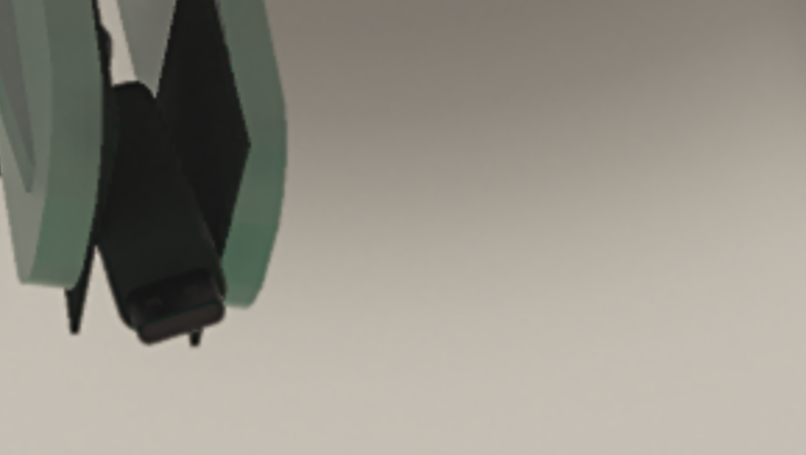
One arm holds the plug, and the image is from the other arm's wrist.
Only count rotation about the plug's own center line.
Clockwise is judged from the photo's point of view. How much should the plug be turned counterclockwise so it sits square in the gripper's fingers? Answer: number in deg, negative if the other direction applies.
-26
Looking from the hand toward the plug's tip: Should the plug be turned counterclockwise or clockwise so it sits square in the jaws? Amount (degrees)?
counterclockwise, 26 degrees
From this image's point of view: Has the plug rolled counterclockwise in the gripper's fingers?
yes
